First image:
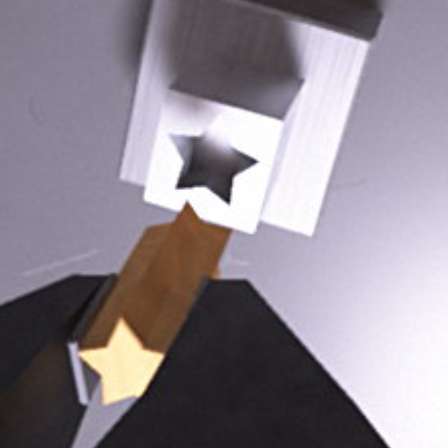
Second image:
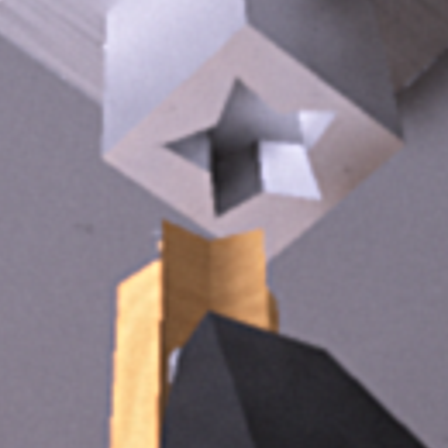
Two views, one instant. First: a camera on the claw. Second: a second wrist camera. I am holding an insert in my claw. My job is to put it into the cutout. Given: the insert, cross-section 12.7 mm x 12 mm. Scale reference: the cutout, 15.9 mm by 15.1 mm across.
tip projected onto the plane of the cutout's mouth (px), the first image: (219, 192)

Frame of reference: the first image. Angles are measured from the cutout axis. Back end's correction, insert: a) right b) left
b

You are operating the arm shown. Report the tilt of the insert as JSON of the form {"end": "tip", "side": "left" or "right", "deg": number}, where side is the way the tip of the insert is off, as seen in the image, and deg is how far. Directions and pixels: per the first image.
{"end": "tip", "side": "left", "deg": 2}
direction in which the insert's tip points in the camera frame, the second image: [0.00, -0.49, 0.87]
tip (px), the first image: (191, 239)
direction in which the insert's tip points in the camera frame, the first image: [0.04, -0.46, 0.89]
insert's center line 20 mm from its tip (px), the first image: (155, 311)
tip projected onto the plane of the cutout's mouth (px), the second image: (196, 141)
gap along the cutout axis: 17.4 mm
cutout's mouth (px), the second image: (254, 151)

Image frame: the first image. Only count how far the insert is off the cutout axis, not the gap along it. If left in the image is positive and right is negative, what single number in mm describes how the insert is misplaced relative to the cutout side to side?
-1.1 mm

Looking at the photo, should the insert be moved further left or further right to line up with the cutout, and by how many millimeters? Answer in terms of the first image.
Further left, 1.1 mm
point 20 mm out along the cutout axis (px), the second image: (269, 304)
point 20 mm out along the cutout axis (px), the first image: (176, 213)

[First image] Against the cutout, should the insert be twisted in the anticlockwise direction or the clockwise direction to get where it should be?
clockwise

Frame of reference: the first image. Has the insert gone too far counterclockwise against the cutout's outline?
Yes
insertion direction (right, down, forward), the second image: [-0.03, -0.48, 0.88]
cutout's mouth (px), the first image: (210, 162)
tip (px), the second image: (202, 271)

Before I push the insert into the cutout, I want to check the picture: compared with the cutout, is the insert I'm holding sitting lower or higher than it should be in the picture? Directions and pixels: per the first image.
lower
